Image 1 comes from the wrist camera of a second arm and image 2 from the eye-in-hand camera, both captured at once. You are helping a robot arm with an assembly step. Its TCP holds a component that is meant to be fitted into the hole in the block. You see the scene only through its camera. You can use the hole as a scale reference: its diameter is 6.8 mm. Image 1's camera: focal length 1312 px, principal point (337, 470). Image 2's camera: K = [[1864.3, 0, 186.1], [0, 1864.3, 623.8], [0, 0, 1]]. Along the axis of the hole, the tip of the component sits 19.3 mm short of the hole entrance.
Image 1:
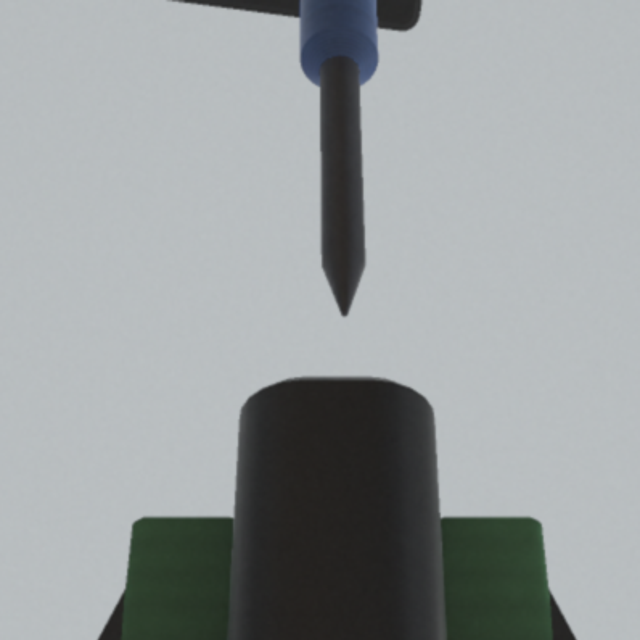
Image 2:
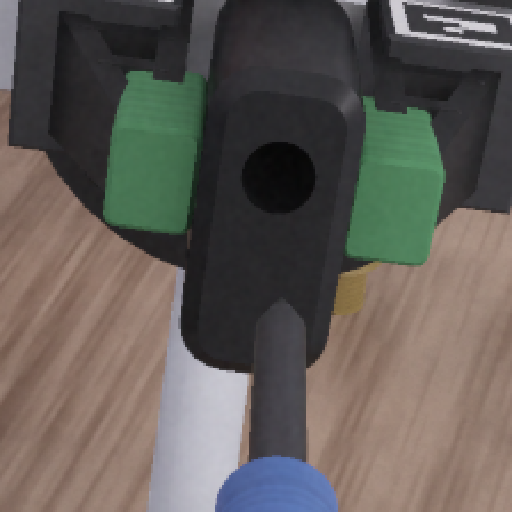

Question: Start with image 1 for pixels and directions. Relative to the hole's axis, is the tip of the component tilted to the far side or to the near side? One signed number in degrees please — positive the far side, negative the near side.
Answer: 1.1
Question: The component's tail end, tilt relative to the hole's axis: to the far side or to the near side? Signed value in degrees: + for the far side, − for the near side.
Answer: -1.1
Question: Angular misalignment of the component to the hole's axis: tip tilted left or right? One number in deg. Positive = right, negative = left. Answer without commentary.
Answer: 0.7
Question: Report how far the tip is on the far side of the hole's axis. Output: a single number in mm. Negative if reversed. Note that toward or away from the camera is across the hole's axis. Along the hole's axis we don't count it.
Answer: -4
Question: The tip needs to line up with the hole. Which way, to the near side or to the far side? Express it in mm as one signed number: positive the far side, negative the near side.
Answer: 4
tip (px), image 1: (344, 314)
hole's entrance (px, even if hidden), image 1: (336, 518)
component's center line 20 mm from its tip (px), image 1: (341, 160)
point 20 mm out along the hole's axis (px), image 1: (336, 337)
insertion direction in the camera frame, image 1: [0.00, 0.81, -0.58]
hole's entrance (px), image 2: (278, 178)
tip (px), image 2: (281, 301)
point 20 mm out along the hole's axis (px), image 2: (280, 258)
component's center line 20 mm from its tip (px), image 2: (278, 409)
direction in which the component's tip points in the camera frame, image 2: [0.05, -0.54, 0.84]
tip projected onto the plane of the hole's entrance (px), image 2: (279, 220)
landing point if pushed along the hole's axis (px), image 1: (345, 492)
